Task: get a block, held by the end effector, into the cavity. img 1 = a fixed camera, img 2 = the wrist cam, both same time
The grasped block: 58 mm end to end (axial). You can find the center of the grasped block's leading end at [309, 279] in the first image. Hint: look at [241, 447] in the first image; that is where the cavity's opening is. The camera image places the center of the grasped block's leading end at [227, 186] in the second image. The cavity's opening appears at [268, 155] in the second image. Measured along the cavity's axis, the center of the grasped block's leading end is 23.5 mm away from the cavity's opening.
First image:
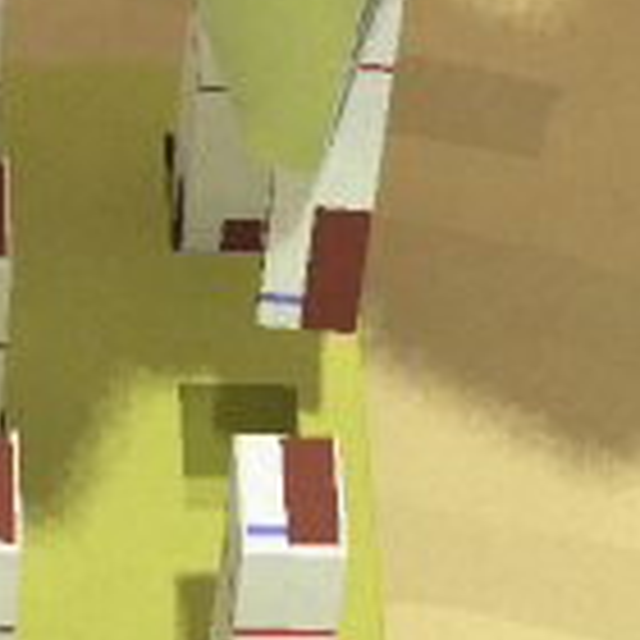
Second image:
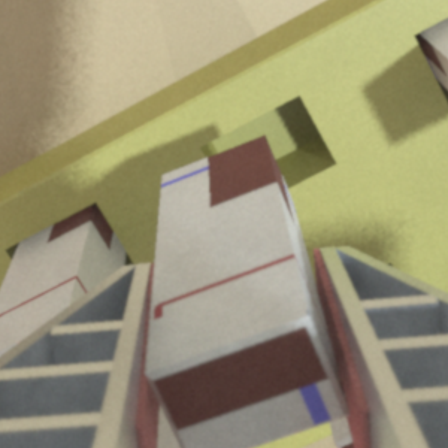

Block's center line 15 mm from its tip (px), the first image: [320, 191]
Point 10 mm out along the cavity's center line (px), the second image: [272, 174]
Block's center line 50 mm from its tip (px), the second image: [244, 353]
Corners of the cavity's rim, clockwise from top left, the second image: [199, 147], [299, 95], [337, 164], [238, 214]
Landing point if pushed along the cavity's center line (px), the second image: [222, 140]
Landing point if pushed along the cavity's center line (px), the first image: [291, 411]
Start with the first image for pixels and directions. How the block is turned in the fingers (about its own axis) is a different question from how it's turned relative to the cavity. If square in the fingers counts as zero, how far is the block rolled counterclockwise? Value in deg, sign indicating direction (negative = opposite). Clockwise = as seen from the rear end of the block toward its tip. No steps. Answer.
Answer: +17
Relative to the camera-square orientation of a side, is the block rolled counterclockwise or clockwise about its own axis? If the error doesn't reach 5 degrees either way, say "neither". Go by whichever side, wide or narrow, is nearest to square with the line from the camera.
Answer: neither
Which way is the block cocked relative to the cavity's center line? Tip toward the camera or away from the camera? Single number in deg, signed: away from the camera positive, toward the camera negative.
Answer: 0
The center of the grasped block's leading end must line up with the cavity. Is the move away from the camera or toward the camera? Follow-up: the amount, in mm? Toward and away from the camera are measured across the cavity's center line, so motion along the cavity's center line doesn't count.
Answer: Toward, 6.3 mm
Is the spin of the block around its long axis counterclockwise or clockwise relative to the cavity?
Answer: Clockwise
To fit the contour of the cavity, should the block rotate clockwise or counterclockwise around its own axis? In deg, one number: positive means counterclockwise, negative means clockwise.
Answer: +6
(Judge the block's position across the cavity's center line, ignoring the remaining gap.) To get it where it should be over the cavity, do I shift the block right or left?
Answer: left
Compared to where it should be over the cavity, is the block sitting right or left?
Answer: right
